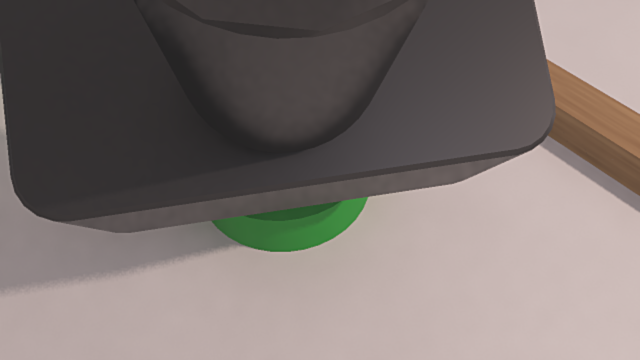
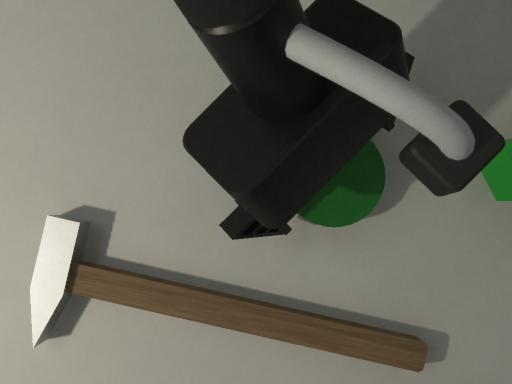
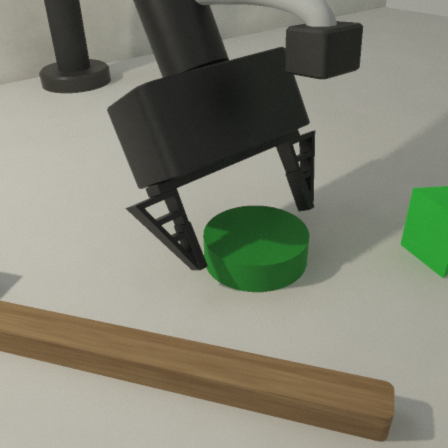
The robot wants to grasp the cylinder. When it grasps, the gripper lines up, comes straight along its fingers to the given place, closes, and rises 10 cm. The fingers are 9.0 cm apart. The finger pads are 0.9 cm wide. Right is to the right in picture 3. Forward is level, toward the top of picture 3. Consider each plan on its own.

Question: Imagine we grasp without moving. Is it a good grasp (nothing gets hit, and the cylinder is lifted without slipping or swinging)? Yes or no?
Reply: Yes

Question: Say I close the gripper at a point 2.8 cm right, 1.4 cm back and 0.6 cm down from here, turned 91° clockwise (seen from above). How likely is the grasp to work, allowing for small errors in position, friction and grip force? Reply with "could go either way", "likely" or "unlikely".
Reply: unlikely

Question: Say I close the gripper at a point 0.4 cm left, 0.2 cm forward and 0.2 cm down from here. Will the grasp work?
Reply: Yes

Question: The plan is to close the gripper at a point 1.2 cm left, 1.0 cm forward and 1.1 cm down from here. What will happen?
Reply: It's held firmly, and lifts cleanly.

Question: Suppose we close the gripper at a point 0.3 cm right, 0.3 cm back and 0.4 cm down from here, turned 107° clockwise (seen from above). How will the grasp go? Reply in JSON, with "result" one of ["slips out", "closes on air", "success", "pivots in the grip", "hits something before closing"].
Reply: {"result": "success"}

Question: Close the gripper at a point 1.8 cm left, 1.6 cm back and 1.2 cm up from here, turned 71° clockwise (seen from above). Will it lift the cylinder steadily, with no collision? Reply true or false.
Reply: false
